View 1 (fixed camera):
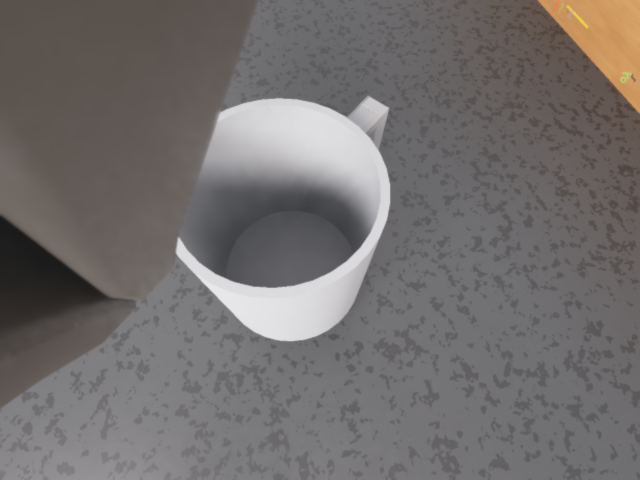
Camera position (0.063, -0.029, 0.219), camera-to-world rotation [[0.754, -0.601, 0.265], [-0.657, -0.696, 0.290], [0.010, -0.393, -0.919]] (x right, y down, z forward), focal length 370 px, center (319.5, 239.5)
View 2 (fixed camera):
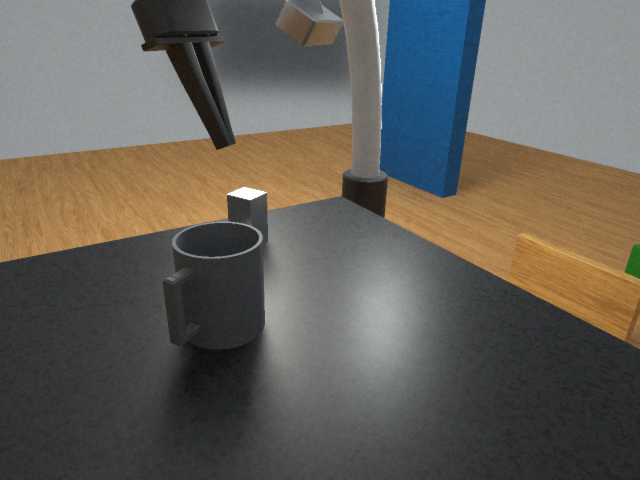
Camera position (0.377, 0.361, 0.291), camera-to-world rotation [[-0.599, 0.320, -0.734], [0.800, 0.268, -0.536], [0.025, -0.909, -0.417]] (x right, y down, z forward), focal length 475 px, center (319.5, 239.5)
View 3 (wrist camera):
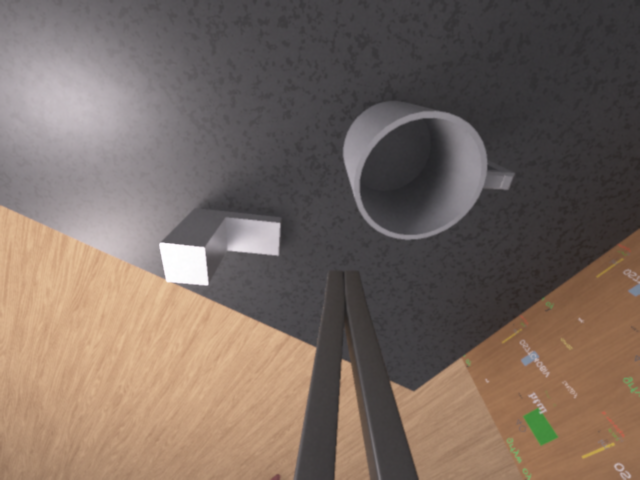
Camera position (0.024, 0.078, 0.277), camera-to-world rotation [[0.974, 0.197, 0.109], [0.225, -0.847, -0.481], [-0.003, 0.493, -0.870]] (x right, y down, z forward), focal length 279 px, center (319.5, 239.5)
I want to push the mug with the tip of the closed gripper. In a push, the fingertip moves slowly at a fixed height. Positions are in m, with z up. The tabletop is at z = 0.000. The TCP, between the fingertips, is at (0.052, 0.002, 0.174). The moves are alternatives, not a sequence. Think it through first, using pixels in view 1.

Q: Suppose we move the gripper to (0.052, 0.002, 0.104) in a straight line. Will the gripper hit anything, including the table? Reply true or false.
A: Path of the gripper's tip: (86, 262) to (218, 340)
Height above the table: 0.174 m to 0.104 m
Nothing is in the way.
Answer: false

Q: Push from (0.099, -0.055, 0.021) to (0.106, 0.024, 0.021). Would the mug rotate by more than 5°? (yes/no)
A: Center of mass: (294, 235)
Path: (403, 390) to (312, 267)
Looking along the push, its line passes 0.002 m right of the center of mass.
That leaves almost no lever to turn it.
Answer: no

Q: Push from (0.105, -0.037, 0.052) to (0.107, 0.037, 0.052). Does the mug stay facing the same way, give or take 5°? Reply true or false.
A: Center of mass: (294, 235)
Path: (400, 346) to (295, 226)
Looking along the push, its line passes 0.001 m right of the center of mass.
That leaves almost no lever to turn it.
Answer: true
